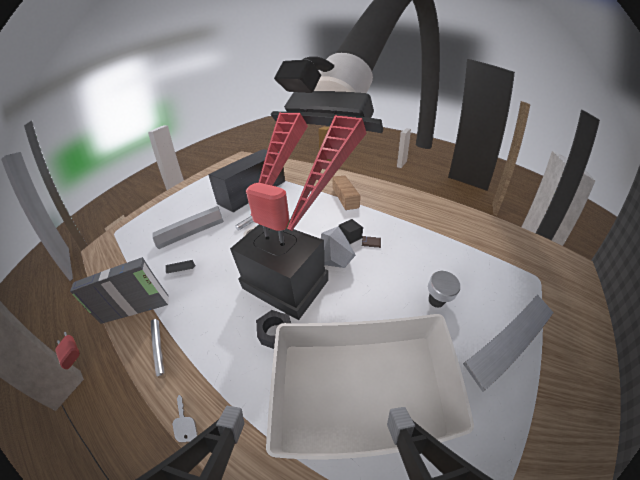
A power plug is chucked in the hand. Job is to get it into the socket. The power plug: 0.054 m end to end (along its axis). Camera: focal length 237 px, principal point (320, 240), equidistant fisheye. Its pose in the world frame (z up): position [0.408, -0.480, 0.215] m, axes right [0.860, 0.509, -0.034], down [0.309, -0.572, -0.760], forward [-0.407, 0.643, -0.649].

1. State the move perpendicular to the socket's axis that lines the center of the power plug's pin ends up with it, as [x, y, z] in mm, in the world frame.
[0.0, -0.2, 0.0]
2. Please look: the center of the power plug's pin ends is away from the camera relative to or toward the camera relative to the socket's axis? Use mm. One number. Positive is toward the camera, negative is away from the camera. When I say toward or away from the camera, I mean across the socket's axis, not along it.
-0.2
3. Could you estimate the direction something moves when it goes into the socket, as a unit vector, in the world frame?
[0.00, 0.00, -1.00]
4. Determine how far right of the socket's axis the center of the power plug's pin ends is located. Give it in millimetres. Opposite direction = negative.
0.1
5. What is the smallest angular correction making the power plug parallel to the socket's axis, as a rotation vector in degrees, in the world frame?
[0, 0, 0]
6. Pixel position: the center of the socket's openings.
(274, 241)
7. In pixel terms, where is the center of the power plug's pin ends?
(274, 238)
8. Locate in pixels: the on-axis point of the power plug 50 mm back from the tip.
(265, 193)
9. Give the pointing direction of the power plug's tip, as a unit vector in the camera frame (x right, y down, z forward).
[0.04, 0.76, 0.65]
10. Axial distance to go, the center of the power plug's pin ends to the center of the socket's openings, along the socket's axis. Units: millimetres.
3.0 mm
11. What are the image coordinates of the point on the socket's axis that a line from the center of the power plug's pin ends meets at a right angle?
(274, 238)
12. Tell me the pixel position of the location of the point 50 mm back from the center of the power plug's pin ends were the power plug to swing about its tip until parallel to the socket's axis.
(265, 193)
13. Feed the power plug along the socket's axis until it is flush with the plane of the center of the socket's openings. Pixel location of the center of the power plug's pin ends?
(275, 240)
